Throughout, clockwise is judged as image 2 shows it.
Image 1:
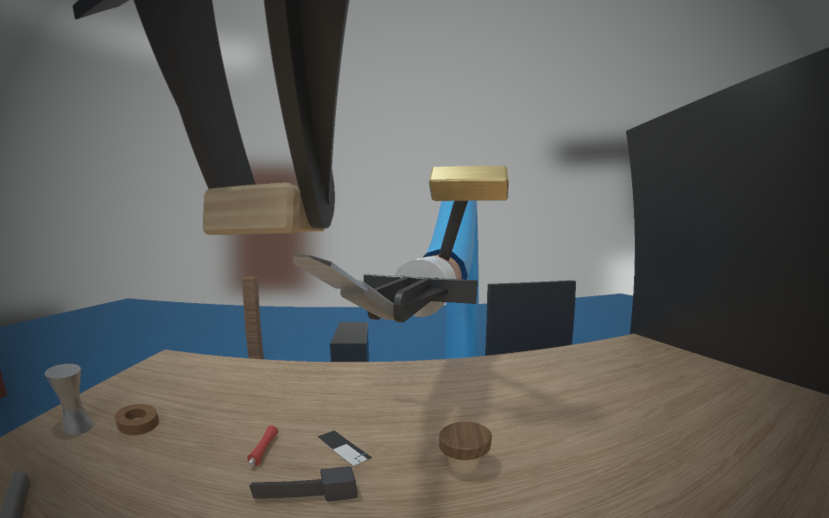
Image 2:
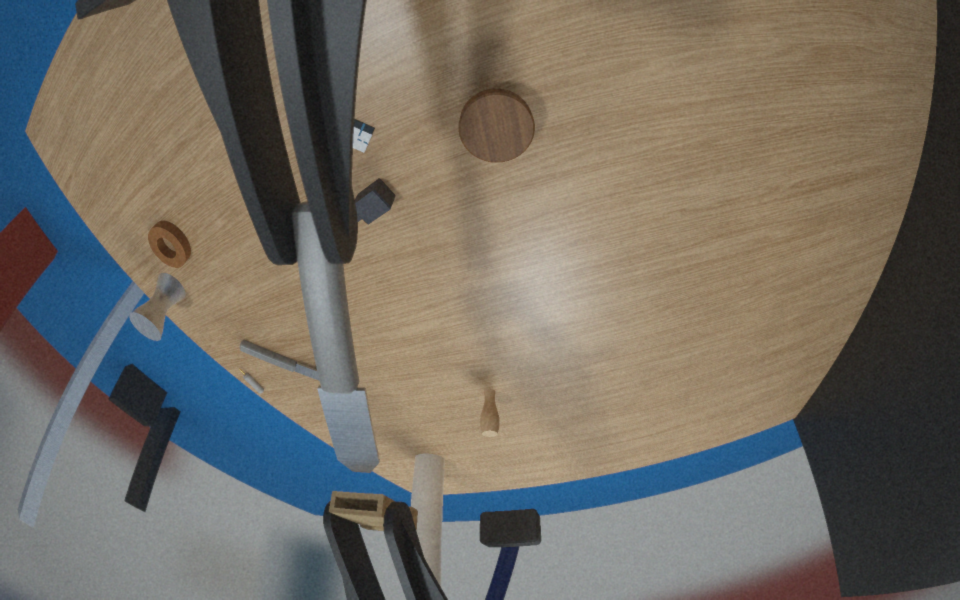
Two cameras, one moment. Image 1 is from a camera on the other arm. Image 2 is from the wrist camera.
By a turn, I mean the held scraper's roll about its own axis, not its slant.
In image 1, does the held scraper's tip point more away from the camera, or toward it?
toward
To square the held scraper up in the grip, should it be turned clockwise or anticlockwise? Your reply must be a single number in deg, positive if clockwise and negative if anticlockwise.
1
